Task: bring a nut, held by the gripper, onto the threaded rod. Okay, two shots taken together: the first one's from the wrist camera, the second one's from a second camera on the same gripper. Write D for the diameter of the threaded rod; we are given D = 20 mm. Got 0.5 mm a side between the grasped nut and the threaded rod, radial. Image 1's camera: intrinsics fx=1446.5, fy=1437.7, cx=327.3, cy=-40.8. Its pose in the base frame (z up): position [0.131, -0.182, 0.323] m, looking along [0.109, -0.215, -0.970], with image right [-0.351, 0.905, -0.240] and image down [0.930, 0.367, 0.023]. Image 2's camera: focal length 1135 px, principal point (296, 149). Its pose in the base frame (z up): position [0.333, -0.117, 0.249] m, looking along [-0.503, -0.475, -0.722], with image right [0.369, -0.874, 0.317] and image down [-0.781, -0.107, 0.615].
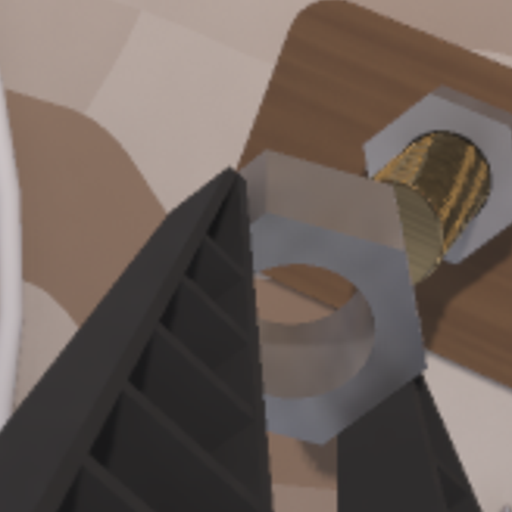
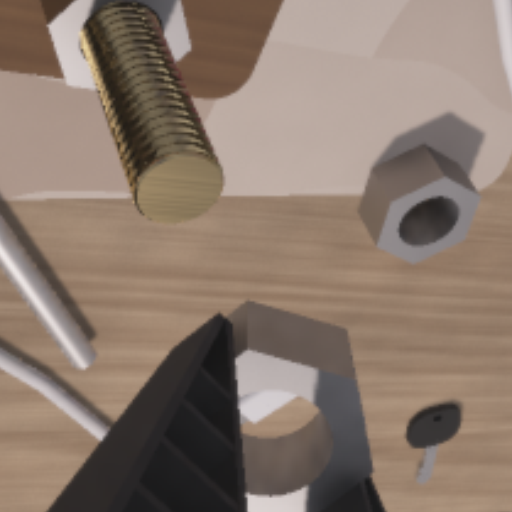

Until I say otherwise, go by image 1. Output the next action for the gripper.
Swing the nut's rear end 16° to the left and 19° toward the top of the picture, pivoting on its leading end. Shift the nut 3.8 mm to the right and 6.5 mm toward the bottom of the picture. Then push it straight on.
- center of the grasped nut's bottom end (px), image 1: (292, 261)
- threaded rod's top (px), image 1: (388, 235)
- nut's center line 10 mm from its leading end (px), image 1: (294, 302)
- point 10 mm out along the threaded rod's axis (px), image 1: (376, 248)
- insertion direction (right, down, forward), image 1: [0.24, -0.02, 0.97]
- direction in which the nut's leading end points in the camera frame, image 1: [-0.04, -0.35, 0.93]
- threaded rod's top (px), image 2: (180, 190)
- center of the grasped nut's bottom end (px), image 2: (268, 388)
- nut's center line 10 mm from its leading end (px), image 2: (269, 420)
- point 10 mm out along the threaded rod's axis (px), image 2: (192, 222)
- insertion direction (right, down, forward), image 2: [-0.32, -0.61, 0.72]
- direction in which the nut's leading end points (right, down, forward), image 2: [-0.04, -0.35, 0.93]
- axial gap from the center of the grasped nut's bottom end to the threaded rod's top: 49.1 mm
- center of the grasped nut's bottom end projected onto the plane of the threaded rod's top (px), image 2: (198, 210)
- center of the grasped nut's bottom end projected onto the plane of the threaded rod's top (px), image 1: (367, 198)
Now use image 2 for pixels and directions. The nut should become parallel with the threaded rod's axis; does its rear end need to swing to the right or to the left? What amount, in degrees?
11° right
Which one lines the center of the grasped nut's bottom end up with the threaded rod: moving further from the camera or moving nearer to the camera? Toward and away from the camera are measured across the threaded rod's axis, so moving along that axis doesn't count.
nearer
